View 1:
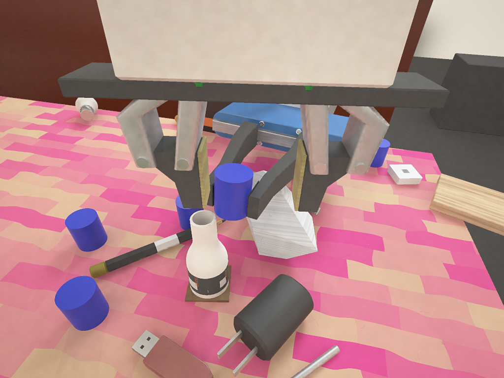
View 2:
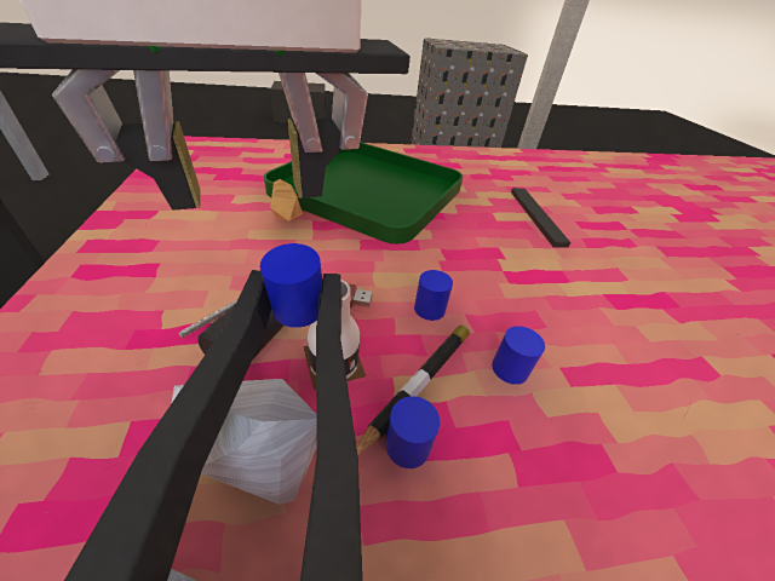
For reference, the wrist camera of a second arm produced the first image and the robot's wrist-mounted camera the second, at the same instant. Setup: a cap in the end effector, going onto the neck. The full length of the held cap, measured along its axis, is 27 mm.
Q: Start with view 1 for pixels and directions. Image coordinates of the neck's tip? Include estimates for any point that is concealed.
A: [202, 217]
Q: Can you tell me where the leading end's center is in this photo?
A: [232, 209]
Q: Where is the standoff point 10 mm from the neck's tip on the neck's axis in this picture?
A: [201, 205]
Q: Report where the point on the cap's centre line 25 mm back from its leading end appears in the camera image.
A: [233, 175]
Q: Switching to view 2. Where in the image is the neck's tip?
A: [333, 289]
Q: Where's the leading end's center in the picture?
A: [299, 307]
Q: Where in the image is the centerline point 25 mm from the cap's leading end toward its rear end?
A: [291, 266]
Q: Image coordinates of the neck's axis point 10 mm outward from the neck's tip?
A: [333, 274]
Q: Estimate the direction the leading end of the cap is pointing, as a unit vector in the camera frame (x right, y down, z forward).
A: [-0.06, 0.67, 0.74]
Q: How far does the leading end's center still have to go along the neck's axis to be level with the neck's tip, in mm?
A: 1 mm
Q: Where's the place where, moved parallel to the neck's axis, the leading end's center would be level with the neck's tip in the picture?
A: [299, 308]
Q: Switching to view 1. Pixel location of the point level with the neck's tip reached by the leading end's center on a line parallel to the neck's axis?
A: [232, 210]
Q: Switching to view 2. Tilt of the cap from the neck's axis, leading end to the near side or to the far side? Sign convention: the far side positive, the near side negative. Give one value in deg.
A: +2
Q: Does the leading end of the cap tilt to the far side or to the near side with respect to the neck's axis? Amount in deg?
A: Far side, 2°
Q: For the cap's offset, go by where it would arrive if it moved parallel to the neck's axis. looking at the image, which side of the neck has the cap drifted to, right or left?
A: left
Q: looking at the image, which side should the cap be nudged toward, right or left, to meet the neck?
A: right
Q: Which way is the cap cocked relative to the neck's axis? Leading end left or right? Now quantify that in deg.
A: Right, 3°
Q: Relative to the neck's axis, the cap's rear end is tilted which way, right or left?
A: Left
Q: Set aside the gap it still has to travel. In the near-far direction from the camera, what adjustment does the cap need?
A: Move it farther from the camera.
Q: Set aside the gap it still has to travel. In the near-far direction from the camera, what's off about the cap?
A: It's too near the camera.
